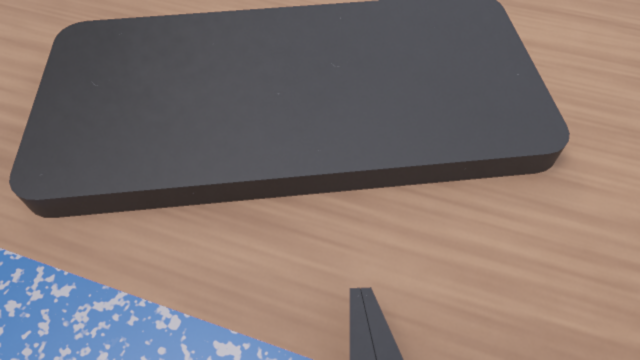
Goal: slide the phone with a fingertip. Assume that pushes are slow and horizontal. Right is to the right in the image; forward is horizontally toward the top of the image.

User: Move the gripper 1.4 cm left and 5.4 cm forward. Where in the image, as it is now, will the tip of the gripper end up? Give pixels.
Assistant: (304, 128)

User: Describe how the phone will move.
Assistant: It slides along with almost no turn.

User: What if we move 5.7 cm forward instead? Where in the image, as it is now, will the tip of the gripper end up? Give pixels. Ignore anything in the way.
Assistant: (350, 120)

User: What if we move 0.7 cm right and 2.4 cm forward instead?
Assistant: (380, 216)

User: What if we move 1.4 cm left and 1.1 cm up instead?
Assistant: (296, 285)
